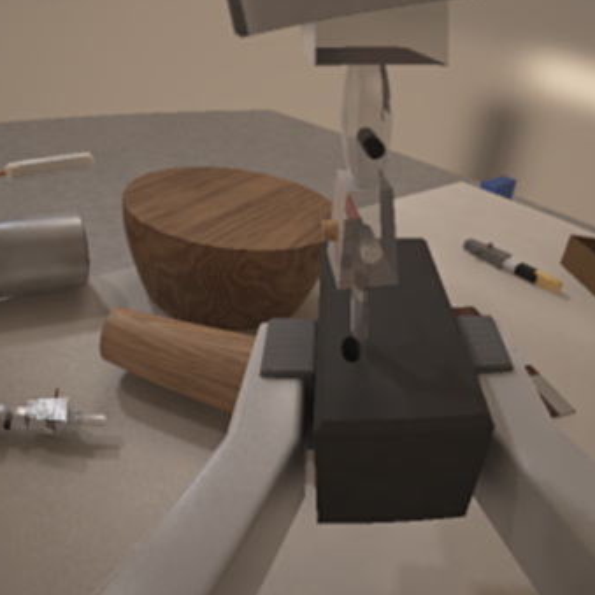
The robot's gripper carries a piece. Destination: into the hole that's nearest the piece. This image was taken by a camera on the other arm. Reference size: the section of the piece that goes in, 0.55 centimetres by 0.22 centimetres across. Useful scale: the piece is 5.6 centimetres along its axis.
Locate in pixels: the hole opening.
(351, 349)

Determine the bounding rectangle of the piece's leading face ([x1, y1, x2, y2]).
[350, 319, 366, 342]

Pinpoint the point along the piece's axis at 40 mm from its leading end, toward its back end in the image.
(367, 51)

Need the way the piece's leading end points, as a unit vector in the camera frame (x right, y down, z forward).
[0.00, 0.91, 0.42]

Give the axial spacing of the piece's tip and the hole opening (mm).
3 mm

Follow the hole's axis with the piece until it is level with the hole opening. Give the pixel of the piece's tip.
(358, 345)

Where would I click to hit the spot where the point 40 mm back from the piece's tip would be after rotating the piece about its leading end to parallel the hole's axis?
(365, 49)

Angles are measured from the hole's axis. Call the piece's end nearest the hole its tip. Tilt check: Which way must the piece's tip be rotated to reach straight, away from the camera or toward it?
The tip must be rotated 3° toward the camera.

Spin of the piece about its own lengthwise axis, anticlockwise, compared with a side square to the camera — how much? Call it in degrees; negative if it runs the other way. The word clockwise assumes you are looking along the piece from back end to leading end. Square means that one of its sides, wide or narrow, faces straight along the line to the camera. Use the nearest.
13

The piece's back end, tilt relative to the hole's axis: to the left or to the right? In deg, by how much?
0 degrees

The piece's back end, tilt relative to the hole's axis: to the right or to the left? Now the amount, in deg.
0 degrees

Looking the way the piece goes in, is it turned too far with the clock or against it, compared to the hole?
Against it

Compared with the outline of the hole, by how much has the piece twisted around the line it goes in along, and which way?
Anticlockwise, 9°.
